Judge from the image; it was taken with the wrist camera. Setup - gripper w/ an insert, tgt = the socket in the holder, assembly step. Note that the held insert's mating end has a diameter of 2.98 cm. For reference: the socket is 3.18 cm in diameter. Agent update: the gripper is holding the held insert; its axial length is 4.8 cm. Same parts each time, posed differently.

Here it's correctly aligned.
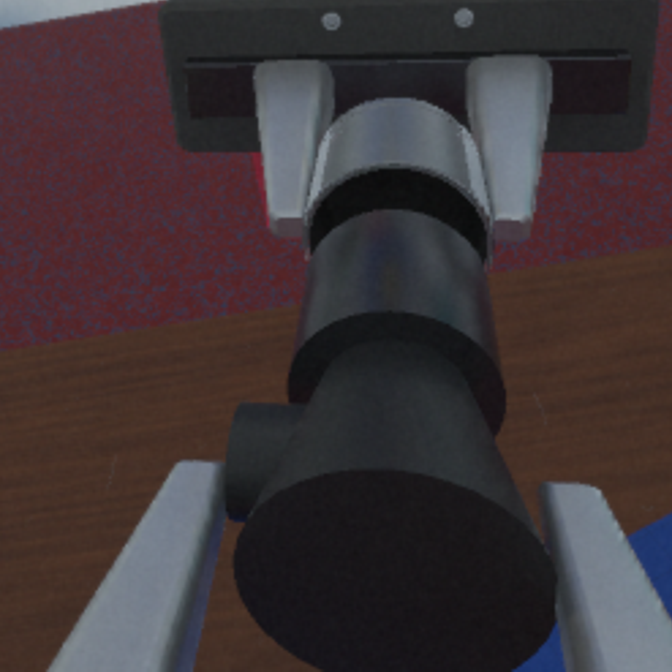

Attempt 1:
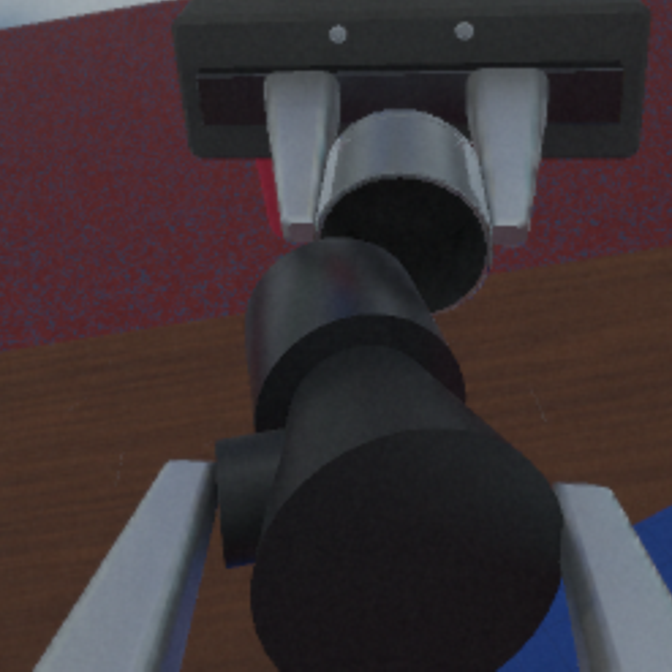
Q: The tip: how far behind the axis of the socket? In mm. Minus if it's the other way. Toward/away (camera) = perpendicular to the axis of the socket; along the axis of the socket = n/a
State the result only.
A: 0.4
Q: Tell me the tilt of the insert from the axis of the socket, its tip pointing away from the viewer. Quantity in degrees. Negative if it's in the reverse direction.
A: 10.8
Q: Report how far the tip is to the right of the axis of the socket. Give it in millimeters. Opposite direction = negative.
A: -11.7
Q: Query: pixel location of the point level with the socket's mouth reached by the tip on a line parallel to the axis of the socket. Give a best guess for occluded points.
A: (340, 245)

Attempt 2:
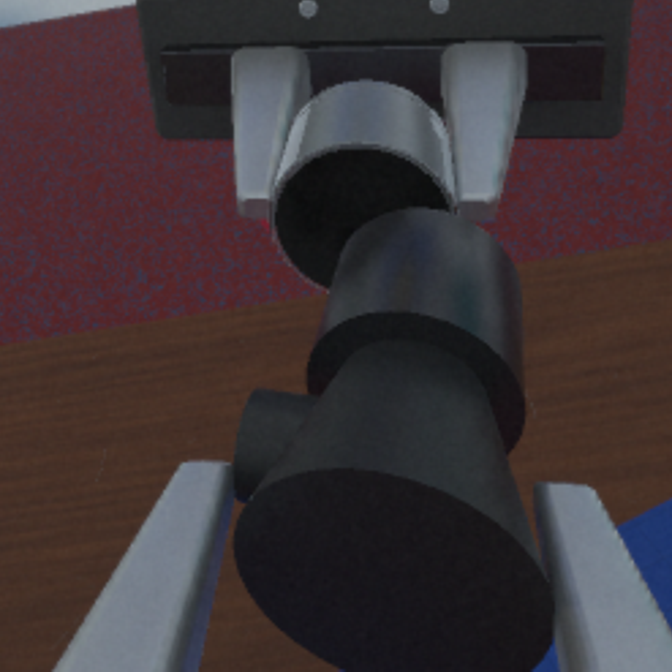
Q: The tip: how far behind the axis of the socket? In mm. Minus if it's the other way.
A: 2.4
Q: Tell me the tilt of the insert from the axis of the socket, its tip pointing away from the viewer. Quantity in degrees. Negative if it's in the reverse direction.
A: -1.3
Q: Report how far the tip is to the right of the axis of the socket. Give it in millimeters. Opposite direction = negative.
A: 11.4
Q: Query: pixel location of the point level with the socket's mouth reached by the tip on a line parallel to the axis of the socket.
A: (426, 240)

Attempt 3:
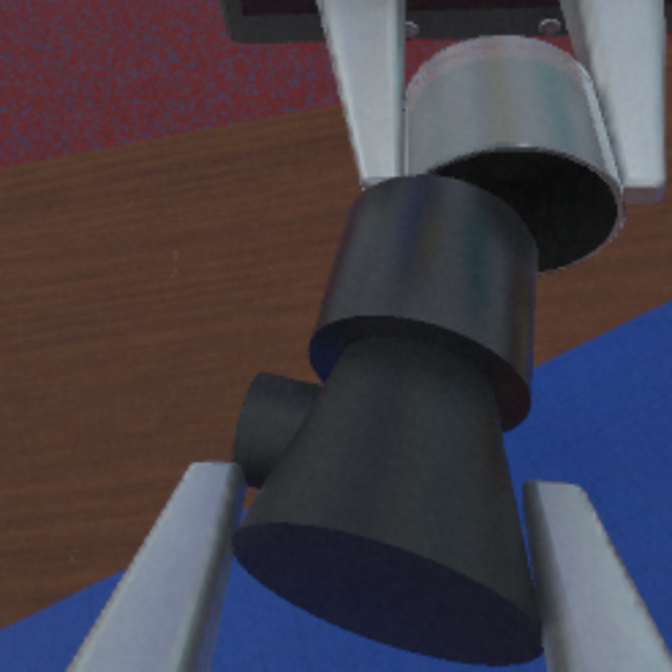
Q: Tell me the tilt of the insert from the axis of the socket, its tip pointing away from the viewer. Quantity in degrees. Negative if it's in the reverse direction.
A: 2.1
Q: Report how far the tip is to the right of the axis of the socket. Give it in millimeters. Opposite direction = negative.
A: -11.5
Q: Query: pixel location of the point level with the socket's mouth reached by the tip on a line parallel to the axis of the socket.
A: (438, 216)

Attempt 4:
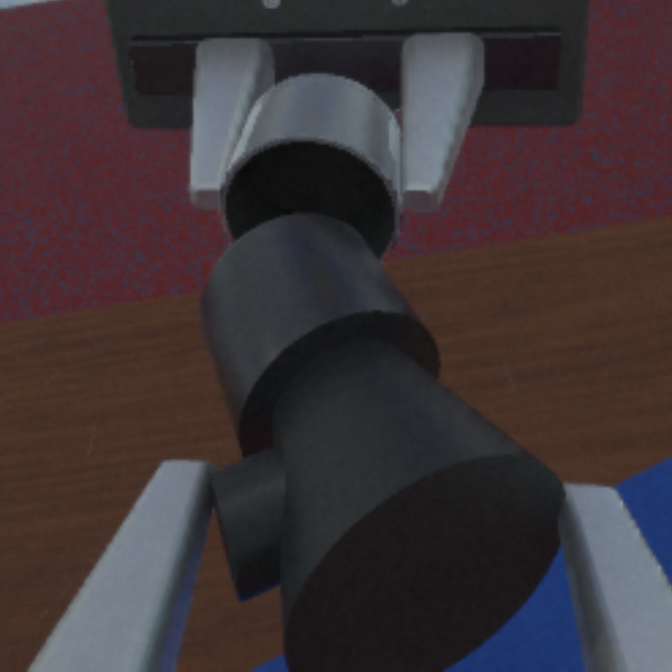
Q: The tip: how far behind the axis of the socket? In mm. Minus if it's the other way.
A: 1.6
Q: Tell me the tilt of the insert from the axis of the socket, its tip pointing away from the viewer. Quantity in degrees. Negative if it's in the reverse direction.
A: 5.8
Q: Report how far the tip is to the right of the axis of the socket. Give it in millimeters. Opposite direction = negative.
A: -1.3
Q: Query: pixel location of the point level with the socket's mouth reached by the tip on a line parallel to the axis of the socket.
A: (300, 221)

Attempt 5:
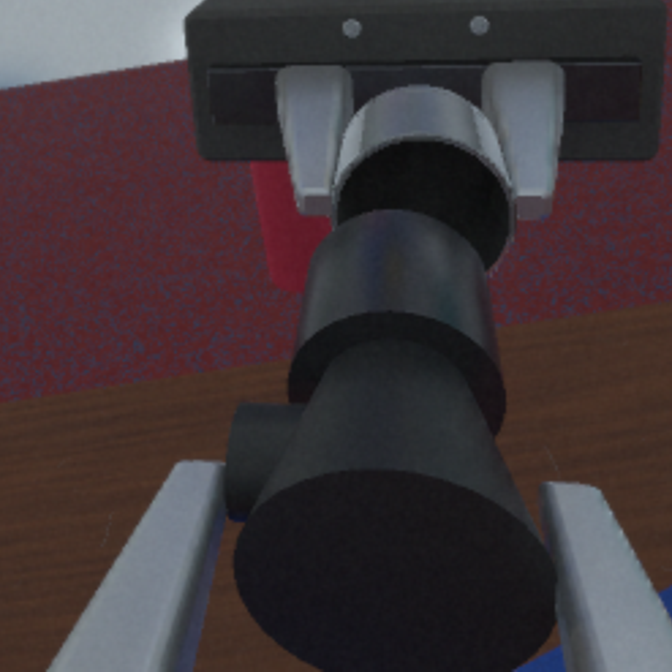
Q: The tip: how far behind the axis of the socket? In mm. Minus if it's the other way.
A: 3.1
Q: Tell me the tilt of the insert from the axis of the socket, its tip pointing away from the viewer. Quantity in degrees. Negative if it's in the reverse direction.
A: -5.3
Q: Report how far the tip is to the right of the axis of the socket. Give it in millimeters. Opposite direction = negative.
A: -4.6
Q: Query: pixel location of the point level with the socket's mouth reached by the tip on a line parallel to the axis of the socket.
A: (397, 233)

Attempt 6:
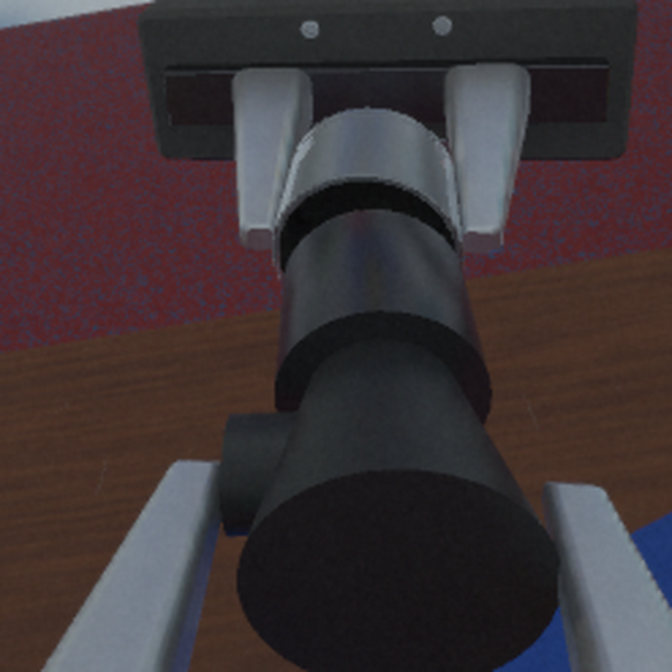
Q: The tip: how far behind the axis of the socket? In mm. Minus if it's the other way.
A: -1.5
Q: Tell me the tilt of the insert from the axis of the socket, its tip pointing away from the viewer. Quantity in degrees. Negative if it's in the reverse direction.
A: 0.5
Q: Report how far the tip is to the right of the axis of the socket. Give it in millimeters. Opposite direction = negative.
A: 1.4
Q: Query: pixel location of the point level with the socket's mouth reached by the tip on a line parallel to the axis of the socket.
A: (374, 251)

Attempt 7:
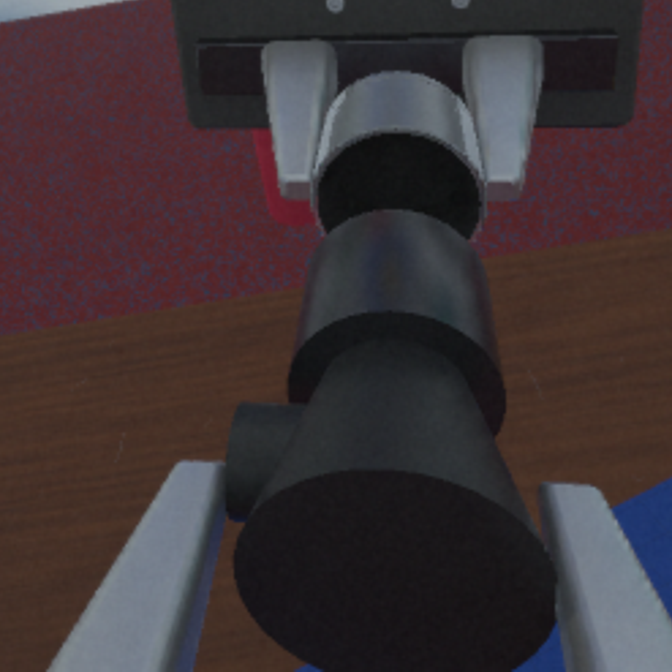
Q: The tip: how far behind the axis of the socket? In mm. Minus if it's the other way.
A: 0.1
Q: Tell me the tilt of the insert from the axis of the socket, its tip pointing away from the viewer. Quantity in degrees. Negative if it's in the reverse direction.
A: 0.5
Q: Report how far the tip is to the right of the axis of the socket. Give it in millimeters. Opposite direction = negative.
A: 0.0
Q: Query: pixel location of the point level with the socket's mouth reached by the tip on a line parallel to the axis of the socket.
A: (397, 205)
